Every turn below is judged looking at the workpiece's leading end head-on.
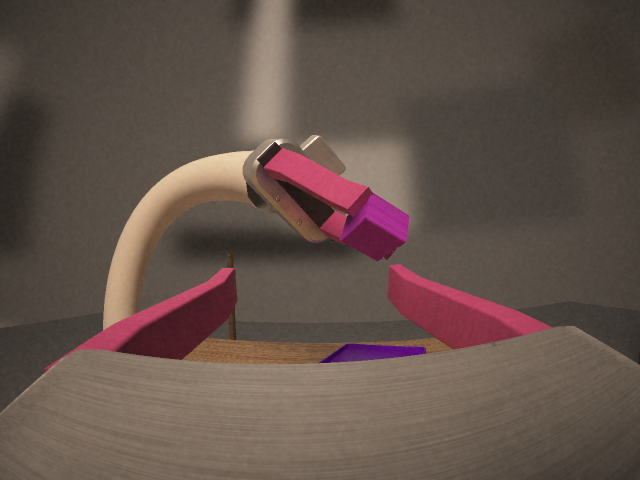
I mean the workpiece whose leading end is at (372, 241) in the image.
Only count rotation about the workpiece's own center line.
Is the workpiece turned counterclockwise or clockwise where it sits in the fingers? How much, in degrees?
27.3° counterclockwise
